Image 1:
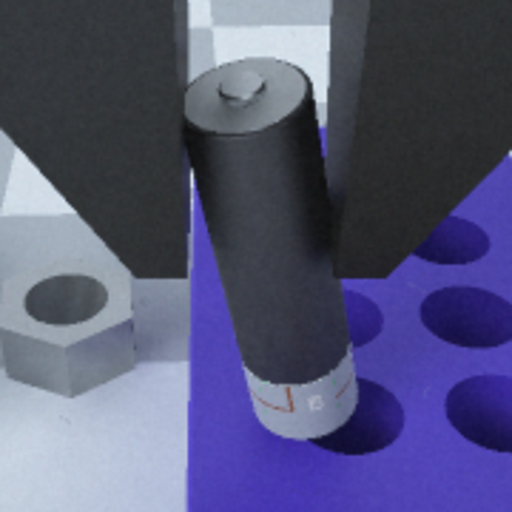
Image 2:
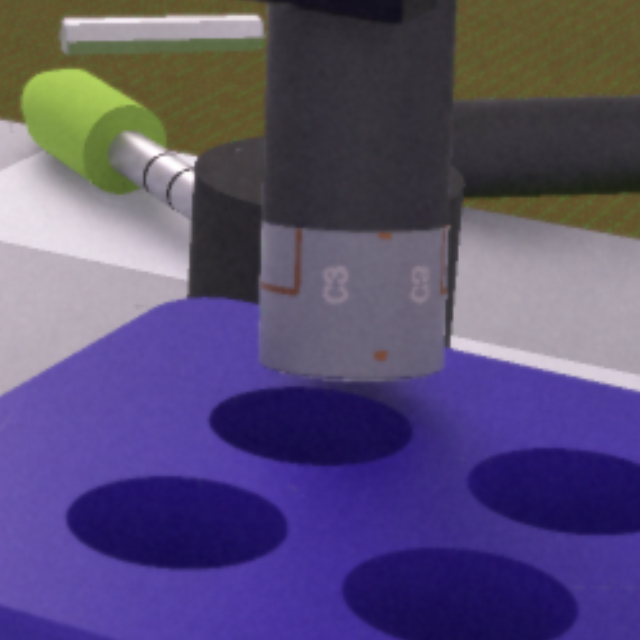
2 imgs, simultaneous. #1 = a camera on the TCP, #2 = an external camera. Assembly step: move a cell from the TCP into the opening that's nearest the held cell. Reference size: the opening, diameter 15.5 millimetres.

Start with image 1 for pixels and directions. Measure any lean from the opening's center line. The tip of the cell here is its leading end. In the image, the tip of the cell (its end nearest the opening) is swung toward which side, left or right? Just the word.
right
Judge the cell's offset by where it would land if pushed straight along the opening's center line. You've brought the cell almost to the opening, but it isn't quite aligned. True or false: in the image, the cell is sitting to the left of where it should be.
True
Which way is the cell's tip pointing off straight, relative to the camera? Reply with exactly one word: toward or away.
away
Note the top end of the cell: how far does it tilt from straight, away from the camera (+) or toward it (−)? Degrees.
-9°
